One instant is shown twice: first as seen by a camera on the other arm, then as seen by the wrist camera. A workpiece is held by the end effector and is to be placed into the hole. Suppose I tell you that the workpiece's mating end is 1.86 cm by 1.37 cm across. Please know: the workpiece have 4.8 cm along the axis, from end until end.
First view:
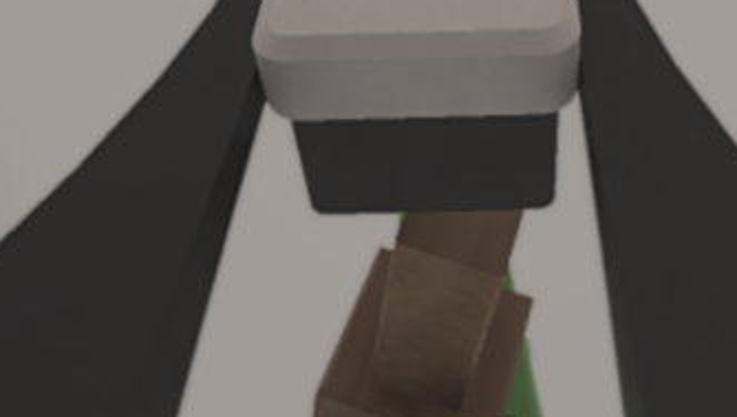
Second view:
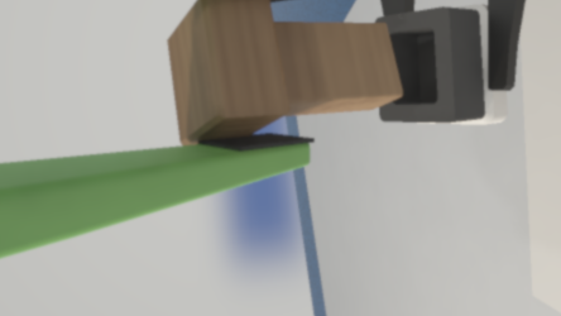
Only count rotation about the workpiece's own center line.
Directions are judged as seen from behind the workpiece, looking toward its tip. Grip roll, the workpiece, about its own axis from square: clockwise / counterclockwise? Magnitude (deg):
counterclockwise, 18 degrees
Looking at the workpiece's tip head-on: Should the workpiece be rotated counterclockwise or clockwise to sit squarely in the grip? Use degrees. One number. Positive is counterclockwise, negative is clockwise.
+18
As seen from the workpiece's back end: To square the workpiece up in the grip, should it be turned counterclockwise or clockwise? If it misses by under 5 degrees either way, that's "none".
clockwise
